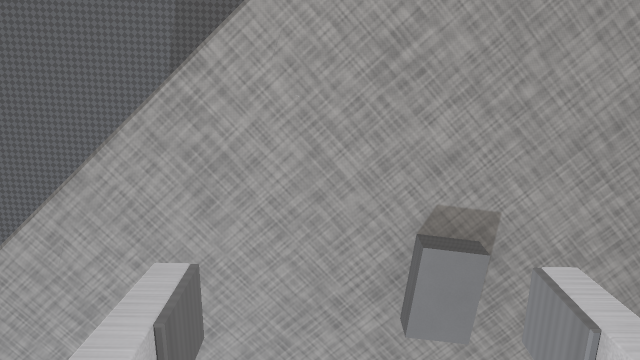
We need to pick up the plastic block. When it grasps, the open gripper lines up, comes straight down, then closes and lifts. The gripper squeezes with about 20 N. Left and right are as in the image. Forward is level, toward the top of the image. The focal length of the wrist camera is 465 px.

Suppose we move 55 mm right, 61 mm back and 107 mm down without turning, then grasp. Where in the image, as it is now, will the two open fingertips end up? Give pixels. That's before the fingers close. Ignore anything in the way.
(374, 297) and (531, 299)

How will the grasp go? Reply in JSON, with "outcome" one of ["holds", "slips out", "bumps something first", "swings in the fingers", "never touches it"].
{"outcome": "holds"}
